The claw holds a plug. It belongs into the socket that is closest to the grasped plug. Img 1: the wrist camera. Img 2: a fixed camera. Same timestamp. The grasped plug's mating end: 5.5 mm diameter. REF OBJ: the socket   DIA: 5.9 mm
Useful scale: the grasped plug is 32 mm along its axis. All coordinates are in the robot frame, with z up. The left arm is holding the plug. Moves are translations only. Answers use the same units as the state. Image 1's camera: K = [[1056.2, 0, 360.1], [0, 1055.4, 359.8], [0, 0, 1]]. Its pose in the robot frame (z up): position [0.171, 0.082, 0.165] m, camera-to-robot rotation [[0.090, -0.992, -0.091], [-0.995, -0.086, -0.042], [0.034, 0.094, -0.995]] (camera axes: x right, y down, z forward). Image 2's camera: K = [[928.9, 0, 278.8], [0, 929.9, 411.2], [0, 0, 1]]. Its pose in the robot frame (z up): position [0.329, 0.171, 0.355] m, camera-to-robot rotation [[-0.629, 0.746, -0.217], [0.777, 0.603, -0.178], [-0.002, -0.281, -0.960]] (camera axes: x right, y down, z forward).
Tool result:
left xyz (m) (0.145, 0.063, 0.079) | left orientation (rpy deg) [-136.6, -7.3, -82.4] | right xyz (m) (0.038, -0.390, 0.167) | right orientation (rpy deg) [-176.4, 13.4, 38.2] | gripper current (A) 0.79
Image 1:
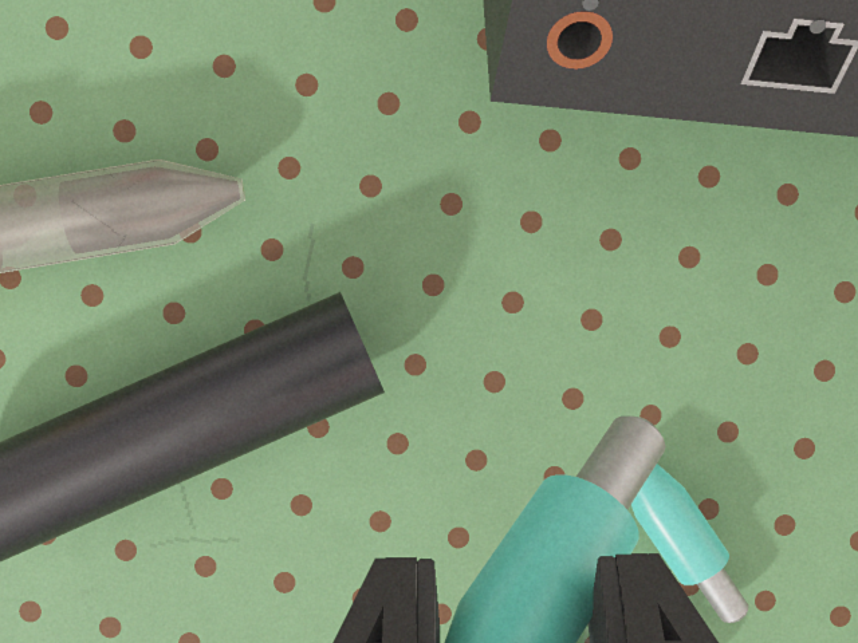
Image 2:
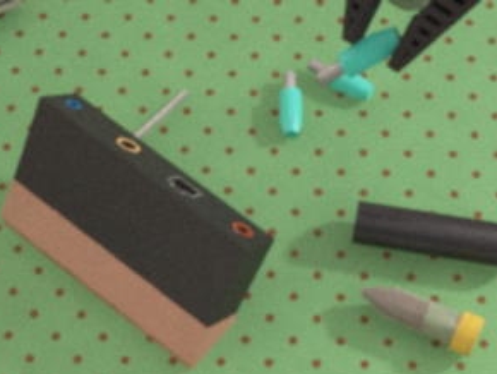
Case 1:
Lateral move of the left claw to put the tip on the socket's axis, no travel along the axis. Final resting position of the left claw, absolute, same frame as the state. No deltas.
(0.146, 0.063, 0.080)
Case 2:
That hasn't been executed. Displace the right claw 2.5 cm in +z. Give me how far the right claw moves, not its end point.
(0.000, 0.000, 0.025)
